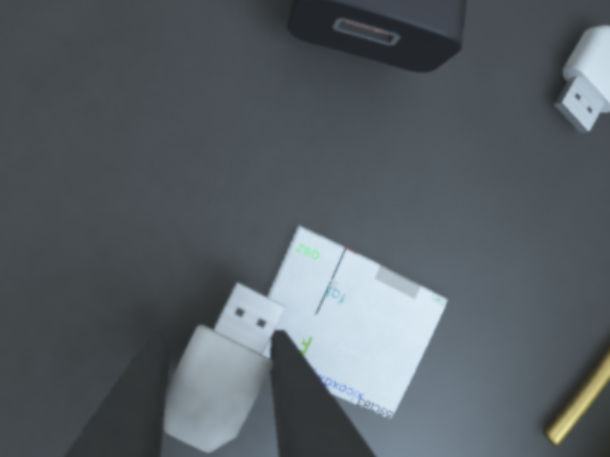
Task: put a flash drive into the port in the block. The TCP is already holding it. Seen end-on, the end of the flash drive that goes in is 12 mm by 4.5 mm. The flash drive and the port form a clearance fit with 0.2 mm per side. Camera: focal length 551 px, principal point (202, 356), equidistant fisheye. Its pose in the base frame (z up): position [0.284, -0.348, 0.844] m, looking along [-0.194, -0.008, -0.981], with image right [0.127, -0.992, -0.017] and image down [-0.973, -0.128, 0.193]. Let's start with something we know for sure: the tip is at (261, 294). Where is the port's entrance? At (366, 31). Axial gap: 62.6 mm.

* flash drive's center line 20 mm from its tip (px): (220, 374)
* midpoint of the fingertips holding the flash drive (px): (219, 347)
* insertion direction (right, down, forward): [0.20, -0.96, -0.19]
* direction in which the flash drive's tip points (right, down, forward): [0.45, -0.89, -0.09]
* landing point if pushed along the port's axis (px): (314, 33)
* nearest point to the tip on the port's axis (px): (311, 308)
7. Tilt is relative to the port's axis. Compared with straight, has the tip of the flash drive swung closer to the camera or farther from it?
farther
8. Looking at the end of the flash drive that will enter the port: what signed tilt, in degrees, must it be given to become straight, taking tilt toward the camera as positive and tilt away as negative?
8°
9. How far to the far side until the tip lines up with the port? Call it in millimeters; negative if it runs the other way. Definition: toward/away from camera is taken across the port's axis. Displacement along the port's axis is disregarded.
-6.5
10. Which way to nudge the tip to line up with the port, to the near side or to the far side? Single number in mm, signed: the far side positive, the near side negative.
-6.5
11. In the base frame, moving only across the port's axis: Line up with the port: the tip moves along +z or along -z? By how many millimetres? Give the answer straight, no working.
8.2 mm +z
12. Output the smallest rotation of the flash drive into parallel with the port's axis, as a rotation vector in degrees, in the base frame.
[0, -5, 15]
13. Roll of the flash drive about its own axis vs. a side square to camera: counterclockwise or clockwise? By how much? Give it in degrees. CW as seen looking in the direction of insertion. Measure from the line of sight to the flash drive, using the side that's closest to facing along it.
6 degrees clockwise
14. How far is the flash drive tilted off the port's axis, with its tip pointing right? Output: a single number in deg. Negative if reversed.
14
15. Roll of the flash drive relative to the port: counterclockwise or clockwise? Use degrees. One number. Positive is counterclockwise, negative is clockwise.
0
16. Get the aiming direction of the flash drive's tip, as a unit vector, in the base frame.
[0.94, -0.33, -0.09]
